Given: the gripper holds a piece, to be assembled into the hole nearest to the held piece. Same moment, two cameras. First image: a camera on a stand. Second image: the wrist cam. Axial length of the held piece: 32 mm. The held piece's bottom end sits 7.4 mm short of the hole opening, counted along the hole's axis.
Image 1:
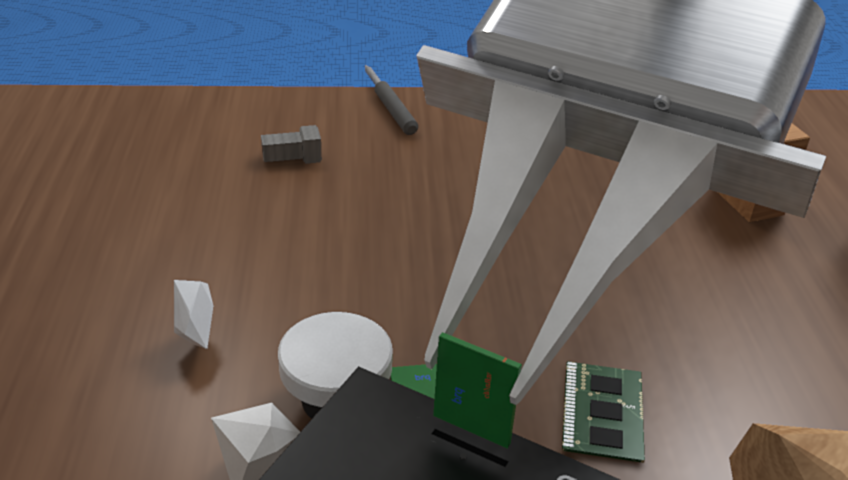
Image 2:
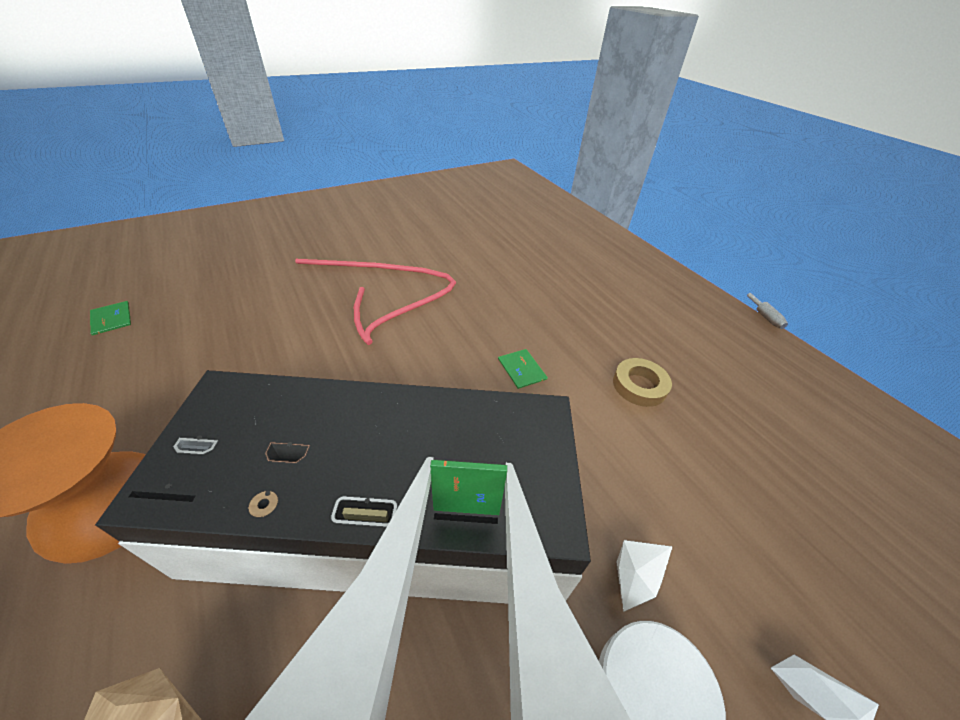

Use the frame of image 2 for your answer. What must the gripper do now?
It's lined up and straight, so slide it straight in.
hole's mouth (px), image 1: [469, 447]
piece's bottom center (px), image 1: [471, 430]
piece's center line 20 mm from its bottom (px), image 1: [476, 381]
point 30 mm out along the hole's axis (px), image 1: [476, 374]
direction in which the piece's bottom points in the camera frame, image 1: [-0.04, 0.80, 0.60]
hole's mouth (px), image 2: [465, 518]
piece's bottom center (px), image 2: [466, 510]
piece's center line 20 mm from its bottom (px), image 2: [468, 483]
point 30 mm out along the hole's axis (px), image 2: [468, 479]
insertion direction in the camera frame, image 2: [-0.05, 0.70, 0.71]
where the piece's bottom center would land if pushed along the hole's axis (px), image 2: [466, 519]
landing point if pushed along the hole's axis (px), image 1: [469, 447]
